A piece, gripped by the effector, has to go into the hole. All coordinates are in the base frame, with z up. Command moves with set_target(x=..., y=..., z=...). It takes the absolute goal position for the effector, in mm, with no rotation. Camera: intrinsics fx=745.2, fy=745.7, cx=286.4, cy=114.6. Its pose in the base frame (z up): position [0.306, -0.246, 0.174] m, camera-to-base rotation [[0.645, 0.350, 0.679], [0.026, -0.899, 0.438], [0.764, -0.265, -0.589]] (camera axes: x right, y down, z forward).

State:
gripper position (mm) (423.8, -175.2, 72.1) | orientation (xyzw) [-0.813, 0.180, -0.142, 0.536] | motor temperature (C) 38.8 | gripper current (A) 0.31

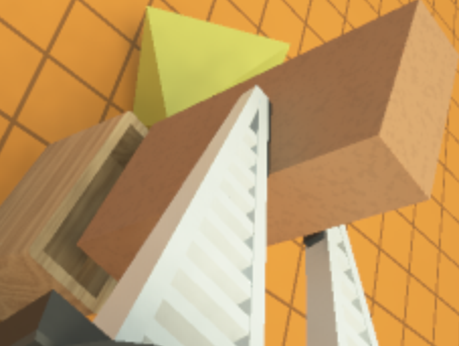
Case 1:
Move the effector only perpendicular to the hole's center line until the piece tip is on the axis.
set_target(x=422.4, y=-175.3, z=72.1)

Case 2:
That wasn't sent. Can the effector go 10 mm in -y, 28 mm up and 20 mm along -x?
set_target(x=403.8, y=-185.2, z=100.1)
